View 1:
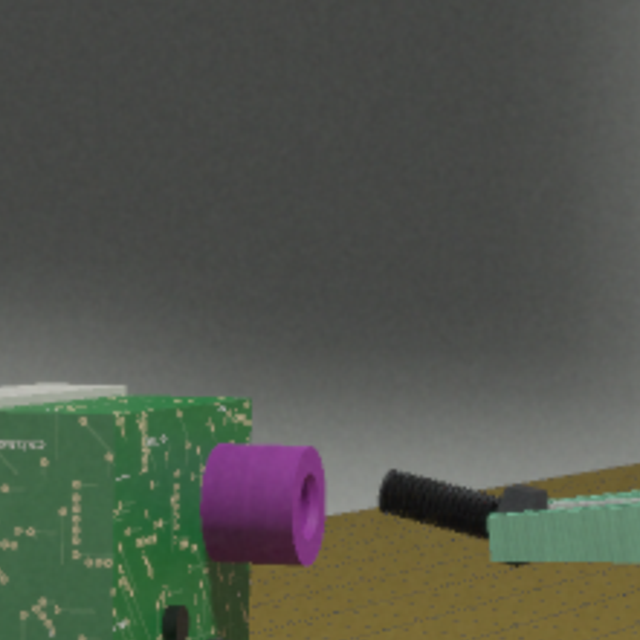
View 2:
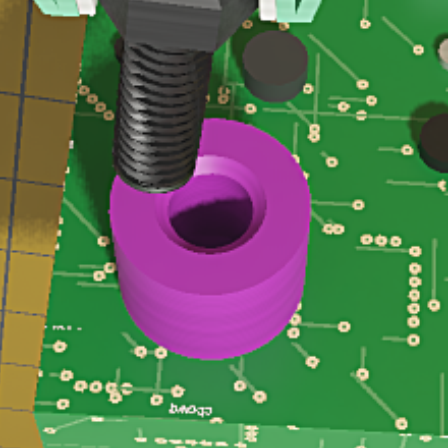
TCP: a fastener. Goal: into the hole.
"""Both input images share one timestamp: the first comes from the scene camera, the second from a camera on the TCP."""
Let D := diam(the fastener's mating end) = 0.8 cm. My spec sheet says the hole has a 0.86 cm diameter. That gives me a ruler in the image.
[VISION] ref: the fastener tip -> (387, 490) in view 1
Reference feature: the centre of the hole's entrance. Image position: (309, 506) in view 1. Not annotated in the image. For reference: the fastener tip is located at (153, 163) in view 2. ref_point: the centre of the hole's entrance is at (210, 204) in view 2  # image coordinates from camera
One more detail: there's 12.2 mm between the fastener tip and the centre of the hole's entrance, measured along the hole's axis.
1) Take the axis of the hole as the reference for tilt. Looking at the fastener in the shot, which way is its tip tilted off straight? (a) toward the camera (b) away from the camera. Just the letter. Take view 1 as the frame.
b
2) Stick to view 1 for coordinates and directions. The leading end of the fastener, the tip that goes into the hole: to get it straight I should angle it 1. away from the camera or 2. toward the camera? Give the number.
2
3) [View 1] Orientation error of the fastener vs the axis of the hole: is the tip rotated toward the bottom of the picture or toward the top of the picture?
Up
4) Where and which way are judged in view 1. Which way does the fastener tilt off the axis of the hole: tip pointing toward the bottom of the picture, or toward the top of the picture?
Up
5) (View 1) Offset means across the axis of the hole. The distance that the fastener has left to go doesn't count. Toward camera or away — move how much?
4.7 mm toward the camera.
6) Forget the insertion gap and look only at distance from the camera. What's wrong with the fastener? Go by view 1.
Too far from the camera.
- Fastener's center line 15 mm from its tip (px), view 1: (469, 512)
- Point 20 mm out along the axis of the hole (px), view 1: (424, 510)
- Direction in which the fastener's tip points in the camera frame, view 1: [-0.89, -0.21, 0.41]
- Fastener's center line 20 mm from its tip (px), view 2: (173, 6)
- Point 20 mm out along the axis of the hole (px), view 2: (207, 97)
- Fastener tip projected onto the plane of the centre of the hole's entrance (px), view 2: (159, 224)
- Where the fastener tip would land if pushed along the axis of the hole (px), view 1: (317, 488)
